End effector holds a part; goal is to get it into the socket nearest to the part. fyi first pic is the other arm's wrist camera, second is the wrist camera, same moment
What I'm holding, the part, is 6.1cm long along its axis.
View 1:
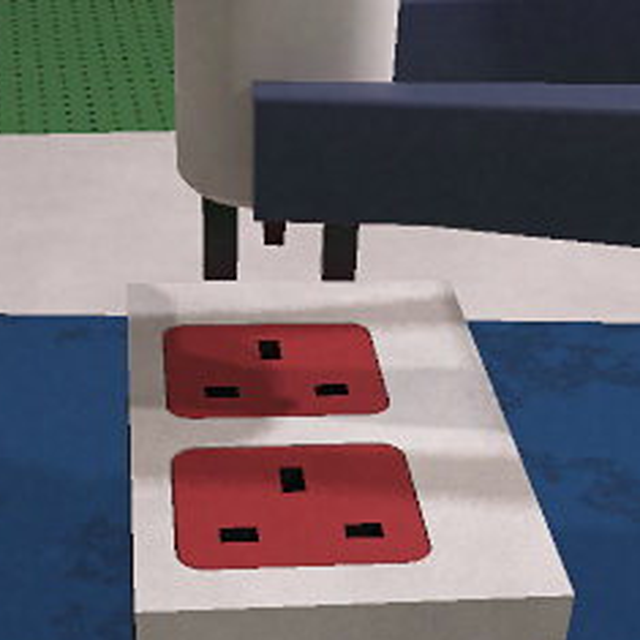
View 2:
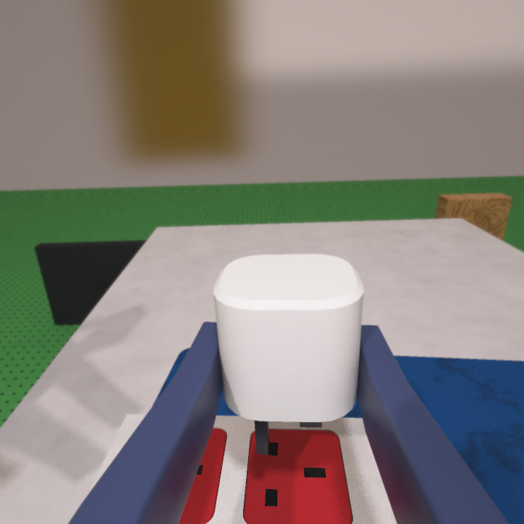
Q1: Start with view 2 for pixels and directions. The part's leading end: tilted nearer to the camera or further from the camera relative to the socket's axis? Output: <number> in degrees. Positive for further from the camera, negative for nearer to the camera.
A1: 1
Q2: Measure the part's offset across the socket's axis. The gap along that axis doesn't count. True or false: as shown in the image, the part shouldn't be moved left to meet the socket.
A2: True
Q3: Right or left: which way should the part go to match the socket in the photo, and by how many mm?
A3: Right, 2.2 mm
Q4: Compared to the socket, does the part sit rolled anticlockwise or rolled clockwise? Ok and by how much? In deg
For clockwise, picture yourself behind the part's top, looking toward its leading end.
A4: clockwise, 1°
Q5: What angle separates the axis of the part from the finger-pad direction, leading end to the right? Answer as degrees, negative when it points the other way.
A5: 1
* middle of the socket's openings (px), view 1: (272, 367)
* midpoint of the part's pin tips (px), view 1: (275, 255)
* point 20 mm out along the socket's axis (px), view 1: (274, 274)
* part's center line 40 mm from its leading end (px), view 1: (282, 33)
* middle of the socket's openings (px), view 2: (295, 472)
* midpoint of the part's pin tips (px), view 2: (290, 423)
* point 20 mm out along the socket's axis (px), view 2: (296, 434)
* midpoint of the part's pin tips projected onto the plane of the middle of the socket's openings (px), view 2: (290, 472)
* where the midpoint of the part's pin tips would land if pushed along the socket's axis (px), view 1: (274, 373)
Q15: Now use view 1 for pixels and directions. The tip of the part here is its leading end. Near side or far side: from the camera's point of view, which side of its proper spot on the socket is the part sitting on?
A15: Near side
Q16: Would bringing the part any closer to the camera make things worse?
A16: Yes
